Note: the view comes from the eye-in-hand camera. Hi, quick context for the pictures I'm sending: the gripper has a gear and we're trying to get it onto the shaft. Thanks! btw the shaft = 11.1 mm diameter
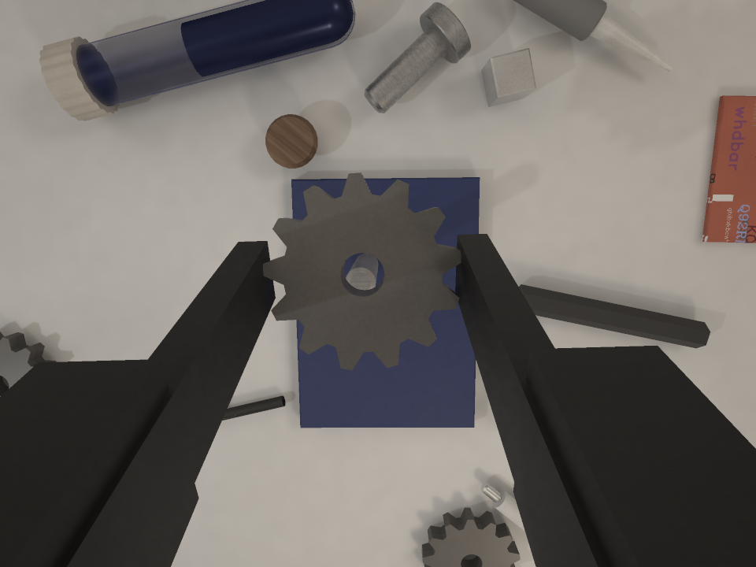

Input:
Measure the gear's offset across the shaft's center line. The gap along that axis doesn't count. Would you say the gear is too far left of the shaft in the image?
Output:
No

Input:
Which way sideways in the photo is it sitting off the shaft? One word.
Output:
right

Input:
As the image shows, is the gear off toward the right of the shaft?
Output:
Yes

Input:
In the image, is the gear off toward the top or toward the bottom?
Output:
Top
